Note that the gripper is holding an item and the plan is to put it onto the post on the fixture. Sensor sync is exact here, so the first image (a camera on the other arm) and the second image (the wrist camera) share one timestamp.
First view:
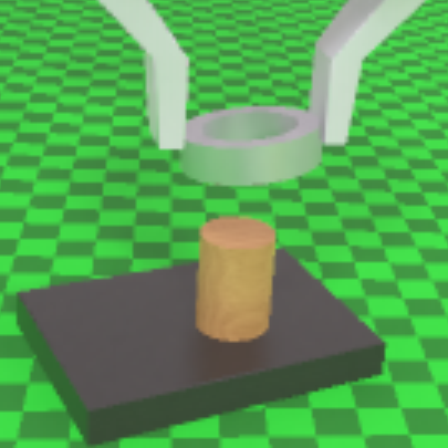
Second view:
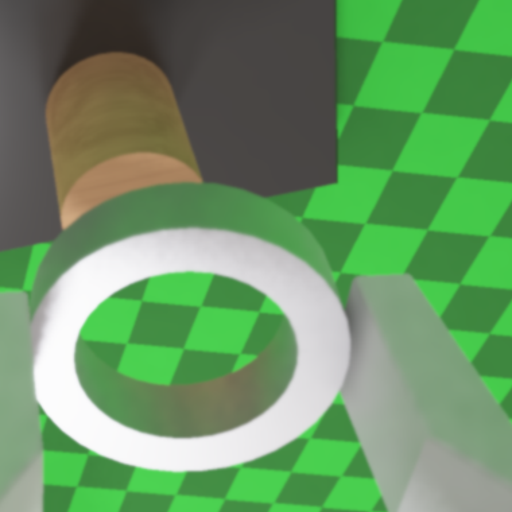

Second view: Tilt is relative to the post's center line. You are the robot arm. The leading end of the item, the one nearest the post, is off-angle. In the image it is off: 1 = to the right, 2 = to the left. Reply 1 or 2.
1

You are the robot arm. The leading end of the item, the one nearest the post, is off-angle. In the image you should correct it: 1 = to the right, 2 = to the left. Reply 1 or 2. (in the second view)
2

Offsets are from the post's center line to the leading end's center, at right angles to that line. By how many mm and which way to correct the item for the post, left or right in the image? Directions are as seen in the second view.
2 mm left

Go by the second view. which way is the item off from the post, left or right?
right

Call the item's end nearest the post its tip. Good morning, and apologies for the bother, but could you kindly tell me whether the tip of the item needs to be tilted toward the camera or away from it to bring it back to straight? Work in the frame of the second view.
Toward
